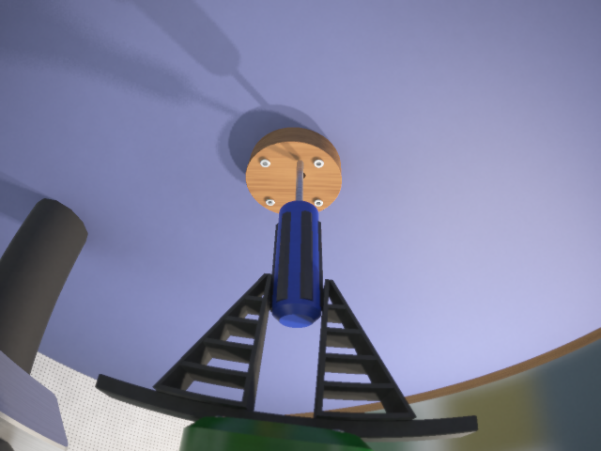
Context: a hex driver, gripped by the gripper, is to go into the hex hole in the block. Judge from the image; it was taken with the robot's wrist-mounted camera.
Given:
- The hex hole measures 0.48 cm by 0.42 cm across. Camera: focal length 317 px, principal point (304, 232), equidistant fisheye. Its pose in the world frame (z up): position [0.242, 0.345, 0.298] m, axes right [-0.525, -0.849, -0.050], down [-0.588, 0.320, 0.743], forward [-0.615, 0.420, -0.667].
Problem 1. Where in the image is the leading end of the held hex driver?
(300, 162)

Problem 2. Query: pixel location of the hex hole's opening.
(301, 175)

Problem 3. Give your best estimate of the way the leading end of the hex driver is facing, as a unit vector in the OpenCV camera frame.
[0.01, -0.77, 0.64]

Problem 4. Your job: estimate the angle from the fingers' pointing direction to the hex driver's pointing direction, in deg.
6

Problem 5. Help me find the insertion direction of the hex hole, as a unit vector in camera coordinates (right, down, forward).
[0.05, -0.74, 0.67]

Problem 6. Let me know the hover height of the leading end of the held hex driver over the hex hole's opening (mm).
2

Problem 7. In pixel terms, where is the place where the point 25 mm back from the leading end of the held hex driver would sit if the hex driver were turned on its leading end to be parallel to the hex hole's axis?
(297, 190)

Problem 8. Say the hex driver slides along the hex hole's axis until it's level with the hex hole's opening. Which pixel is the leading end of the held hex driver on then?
(300, 160)

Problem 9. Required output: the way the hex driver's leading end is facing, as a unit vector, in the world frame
[0.06, 0.02, -1.00]

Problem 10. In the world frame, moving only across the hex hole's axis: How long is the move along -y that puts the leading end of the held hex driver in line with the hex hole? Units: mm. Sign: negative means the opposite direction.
-5

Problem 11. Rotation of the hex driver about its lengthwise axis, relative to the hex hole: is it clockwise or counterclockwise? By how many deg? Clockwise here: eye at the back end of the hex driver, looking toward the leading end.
Can't tell exactly from this view: somewhere between 15° clockwise and 30° counterclockwise. I'd look again from closer, or from another side.

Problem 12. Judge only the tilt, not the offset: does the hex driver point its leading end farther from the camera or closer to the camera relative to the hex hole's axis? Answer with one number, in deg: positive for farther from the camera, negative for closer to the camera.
-2

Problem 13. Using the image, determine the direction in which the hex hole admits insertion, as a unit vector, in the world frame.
[0.00, 0.00, -1.00]

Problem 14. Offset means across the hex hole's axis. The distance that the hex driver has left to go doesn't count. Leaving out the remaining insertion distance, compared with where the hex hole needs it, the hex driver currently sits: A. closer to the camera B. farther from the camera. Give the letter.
A

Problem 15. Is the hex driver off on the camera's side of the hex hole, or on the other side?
the camera's side

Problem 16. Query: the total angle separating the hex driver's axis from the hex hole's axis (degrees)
4
